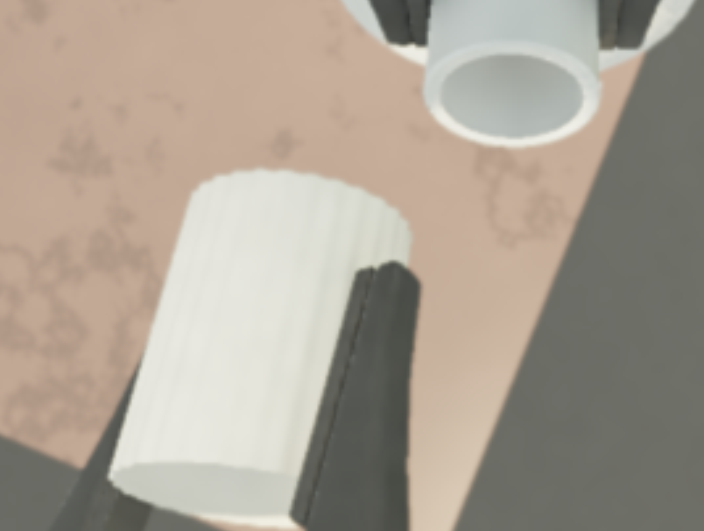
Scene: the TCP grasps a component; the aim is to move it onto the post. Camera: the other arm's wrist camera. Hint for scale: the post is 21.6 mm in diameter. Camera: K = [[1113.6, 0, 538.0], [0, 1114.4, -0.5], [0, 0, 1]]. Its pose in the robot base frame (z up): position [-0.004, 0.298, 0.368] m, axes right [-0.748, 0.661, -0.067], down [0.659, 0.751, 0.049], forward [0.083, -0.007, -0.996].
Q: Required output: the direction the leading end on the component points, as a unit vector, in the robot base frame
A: [-0.53, -0.55, -0.64]
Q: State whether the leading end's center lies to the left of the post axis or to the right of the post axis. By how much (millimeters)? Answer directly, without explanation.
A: left, 23.6 mm
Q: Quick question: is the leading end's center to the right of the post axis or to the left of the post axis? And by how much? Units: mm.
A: left, 23.6 mm
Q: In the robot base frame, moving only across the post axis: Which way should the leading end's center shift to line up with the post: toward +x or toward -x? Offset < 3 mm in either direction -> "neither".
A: -x
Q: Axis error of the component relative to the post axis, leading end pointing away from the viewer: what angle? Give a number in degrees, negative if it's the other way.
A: -4
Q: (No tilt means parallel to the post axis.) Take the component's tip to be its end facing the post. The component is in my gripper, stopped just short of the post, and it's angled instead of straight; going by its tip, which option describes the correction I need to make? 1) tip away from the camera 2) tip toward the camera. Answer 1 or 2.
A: 1
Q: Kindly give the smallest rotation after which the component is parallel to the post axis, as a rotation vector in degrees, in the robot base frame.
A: [1, -4, 3]
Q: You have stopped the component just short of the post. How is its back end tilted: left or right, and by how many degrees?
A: Left, 3°
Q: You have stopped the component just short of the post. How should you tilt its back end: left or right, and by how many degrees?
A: Right, 3°
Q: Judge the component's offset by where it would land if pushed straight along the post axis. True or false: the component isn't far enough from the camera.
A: False
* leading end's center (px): (301,223)
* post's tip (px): (511,98)
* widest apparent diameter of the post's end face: 169 px
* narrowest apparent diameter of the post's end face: 99 px
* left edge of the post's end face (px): (426,90)
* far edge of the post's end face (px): (501,144)
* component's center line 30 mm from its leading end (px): (242,487)
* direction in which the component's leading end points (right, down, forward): [0.08, -0.80, 0.60]
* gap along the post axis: 12.6 mm
